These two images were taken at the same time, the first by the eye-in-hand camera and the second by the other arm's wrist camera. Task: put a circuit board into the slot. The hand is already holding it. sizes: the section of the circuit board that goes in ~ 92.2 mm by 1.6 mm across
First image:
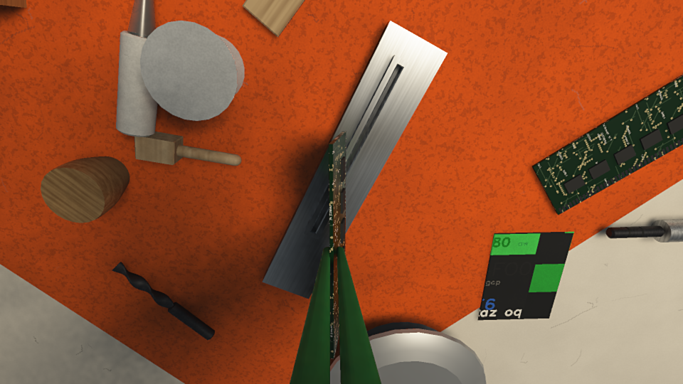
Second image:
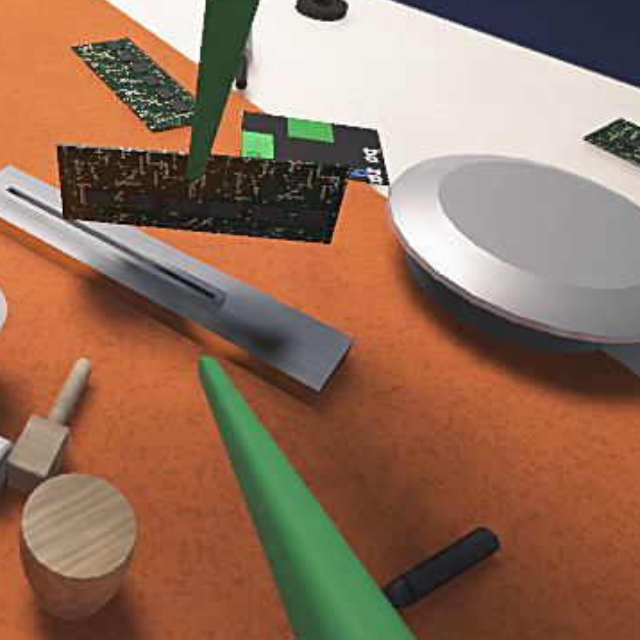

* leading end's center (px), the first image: [344, 226]
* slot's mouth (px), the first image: [352, 156]
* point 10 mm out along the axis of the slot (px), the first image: [354, 163]
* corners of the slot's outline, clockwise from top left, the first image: [396, 68], [401, 70], [316, 230], [312, 229]
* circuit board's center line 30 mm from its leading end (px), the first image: [333, 255]
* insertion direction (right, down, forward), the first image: [-0.03, -0.39, 0.92]
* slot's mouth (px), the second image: [104, 238]
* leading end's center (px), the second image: [192, 229]
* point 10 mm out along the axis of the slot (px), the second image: [106, 217]
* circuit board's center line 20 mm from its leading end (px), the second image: [195, 189]
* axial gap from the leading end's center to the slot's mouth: 14.5 mm
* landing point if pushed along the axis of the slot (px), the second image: [185, 260]
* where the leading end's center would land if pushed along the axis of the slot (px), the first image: [343, 213]
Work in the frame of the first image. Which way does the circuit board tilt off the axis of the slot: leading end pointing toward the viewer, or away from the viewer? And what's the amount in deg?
away, 7°
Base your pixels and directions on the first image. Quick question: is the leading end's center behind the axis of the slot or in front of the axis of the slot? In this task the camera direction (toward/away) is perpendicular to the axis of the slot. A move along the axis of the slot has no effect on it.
behind
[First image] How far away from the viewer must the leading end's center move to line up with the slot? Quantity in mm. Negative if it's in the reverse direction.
-30.0
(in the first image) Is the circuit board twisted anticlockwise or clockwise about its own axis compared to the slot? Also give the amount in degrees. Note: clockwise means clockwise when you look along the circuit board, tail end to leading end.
anticlockwise, 26°
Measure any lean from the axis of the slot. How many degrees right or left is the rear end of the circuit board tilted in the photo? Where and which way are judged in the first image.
9° left.
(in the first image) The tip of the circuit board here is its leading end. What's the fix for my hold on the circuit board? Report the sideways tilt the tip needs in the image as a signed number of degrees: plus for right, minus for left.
-9°
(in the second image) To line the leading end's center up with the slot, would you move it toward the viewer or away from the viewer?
away
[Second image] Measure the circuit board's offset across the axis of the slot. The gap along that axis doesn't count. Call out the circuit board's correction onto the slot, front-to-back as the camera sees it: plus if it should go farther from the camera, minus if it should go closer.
+5.0 mm
